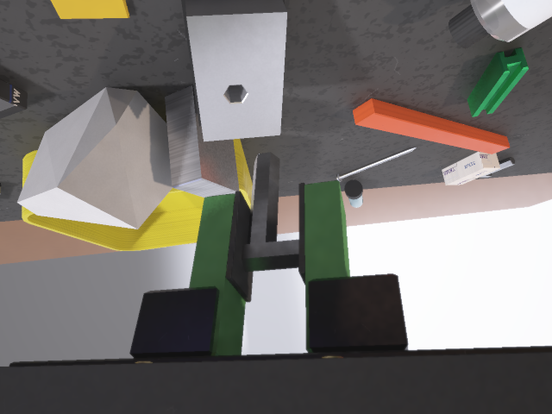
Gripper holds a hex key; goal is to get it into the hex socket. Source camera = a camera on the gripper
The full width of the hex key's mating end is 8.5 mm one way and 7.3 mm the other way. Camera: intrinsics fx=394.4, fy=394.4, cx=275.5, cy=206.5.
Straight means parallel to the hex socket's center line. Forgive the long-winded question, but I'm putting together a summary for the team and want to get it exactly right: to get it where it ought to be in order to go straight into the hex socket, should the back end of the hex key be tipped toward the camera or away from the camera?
Toward

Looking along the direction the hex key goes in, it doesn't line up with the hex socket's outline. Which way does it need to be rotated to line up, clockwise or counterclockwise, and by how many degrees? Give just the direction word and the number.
clockwise 17

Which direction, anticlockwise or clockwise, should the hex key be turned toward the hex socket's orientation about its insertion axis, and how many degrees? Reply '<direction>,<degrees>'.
clockwise,17

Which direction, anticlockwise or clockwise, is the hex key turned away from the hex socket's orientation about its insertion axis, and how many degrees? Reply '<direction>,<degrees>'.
anticlockwise,17

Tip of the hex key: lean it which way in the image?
Left

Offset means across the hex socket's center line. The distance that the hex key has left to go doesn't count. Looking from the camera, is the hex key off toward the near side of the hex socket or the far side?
Near side

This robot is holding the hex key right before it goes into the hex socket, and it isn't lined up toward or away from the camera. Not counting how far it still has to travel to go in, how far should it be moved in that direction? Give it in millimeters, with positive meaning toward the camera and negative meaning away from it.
-2.1 mm

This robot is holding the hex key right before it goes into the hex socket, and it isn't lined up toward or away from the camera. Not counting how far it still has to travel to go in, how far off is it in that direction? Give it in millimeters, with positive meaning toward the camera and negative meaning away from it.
+2.1 mm

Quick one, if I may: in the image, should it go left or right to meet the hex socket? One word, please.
left

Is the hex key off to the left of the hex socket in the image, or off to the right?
It's off to the right.

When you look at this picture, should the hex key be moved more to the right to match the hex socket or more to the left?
left
